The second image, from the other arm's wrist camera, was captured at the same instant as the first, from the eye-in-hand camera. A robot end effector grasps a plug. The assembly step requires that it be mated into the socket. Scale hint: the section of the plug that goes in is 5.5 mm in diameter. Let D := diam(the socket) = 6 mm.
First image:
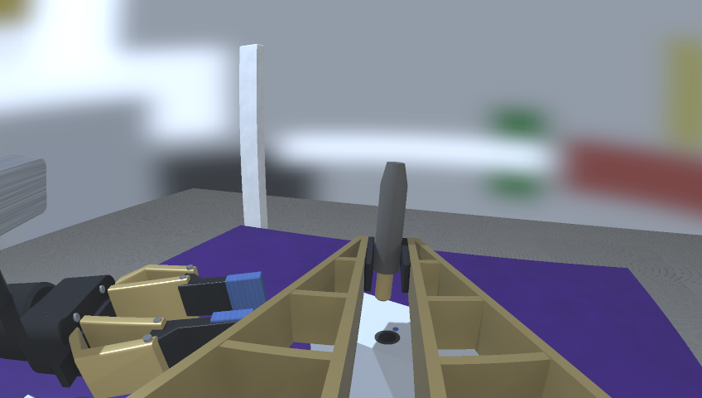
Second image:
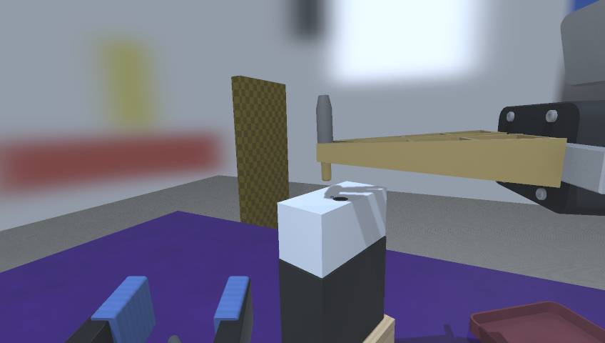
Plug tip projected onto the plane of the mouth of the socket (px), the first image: (381, 325)
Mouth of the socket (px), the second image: (340, 198)
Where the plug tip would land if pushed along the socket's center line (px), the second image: (326, 199)

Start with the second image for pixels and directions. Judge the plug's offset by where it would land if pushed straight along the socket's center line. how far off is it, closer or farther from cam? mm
closer, 1.4 mm

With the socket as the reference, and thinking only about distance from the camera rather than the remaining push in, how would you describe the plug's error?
Closer to the camera than the target
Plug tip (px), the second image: (326, 180)
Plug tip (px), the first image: (382, 298)
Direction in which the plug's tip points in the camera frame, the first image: [-0.07, 0.98, 0.20]
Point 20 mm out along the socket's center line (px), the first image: (390, 285)
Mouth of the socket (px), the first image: (387, 337)
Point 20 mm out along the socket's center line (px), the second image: (340, 164)

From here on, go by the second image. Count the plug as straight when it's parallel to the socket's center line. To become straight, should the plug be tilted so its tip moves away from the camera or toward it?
It should be tilted so its tip moves away from the camera.
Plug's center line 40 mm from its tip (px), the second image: (323, 108)

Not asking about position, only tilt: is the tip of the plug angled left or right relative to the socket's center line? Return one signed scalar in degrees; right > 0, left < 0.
1.8
